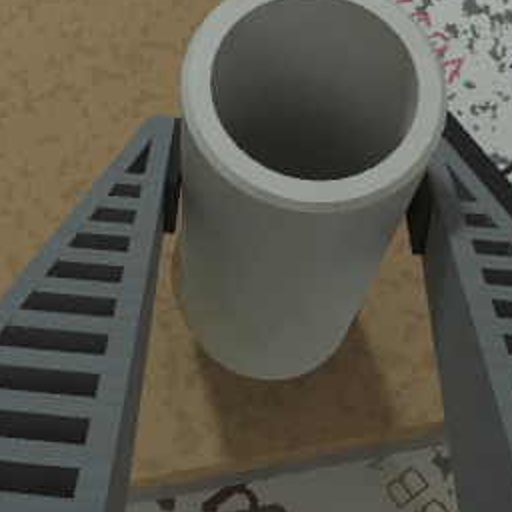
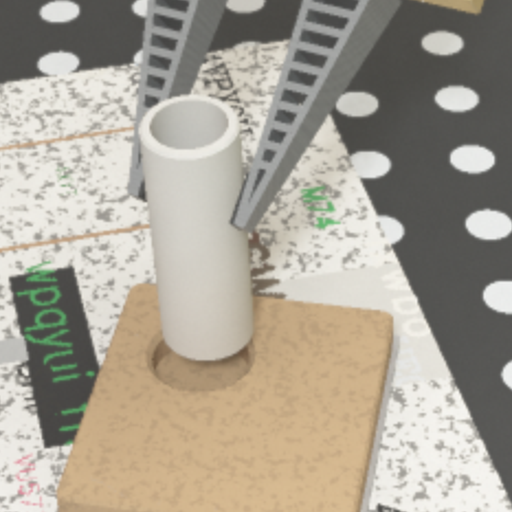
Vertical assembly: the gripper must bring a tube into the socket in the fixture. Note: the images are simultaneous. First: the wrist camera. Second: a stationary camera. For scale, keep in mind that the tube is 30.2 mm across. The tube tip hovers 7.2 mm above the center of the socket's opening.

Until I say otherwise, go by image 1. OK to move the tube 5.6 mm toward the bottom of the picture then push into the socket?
No. That move goes the wrong way. Swing the tube's top 3° toward the bottom of the picture, pivoting on its bottom. Shift the tube 5.6 mm toward the top of the picture. Then push it straight in.
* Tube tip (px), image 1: (268, 293)
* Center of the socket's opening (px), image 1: (268, 271)
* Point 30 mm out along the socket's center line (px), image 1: (277, 227)
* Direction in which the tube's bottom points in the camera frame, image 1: [0.02, 0.47, 0.88]
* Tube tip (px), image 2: (208, 327)
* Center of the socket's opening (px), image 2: (200, 353)
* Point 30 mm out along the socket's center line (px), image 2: (197, 284)
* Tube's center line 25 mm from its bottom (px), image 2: (202, 271)
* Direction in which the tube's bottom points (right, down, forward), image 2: [0.07, 0.74, 0.67]
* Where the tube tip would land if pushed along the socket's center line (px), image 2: (208, 343)
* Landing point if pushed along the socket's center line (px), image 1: (266, 302)
